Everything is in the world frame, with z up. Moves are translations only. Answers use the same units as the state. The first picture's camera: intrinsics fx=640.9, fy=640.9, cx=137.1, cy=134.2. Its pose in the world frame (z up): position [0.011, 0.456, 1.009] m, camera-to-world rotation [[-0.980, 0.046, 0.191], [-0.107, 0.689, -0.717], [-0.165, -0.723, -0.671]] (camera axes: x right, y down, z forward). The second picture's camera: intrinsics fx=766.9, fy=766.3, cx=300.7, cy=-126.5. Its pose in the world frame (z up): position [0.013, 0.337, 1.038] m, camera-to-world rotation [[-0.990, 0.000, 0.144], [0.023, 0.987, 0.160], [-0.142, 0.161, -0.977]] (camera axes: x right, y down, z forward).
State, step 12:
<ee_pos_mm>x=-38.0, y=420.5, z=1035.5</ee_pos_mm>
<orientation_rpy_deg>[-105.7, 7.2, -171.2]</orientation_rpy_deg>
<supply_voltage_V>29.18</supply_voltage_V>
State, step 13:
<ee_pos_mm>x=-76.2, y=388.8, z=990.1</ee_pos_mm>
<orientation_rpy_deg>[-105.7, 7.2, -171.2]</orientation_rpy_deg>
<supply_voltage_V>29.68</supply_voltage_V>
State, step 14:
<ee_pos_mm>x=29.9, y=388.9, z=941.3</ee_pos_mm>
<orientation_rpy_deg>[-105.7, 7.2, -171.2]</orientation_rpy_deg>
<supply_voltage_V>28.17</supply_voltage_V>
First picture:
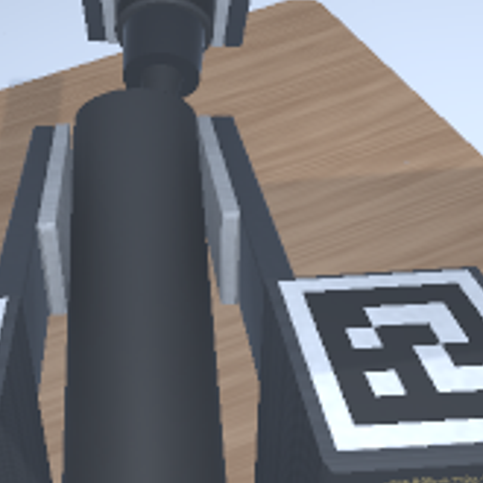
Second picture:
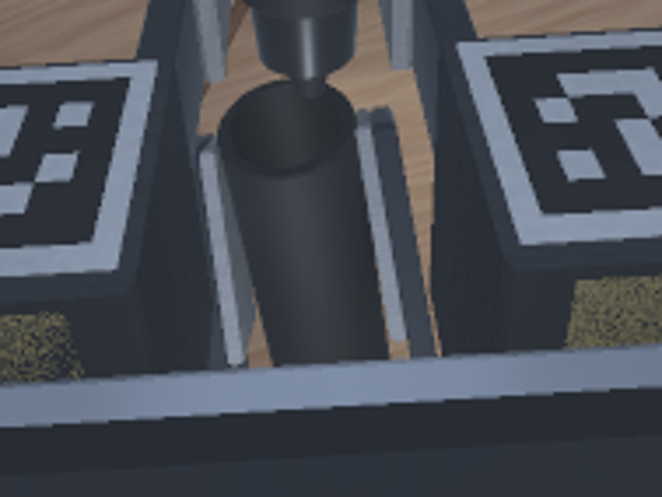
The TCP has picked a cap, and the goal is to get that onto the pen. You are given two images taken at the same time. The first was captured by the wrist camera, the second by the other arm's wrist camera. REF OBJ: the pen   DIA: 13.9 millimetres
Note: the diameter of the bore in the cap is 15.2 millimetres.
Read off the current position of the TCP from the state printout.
x=29.9, y=388.9, z=941.3
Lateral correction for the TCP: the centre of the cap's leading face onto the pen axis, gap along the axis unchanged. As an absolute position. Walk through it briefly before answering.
Now at x=29.9, y=388.9, z=941.3
Move by x=-3.0, y=-0.5, z=-2.3
x: 29.9 - 3.0 = 26.9
y: 388.9 - 0.5 = 388.4
z: 941.3 - 2.3 = 939.0
Answer: x=26.9, y=388.4, z=939.0
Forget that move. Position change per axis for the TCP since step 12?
x=67.9, y=-31.6, z=-94.2
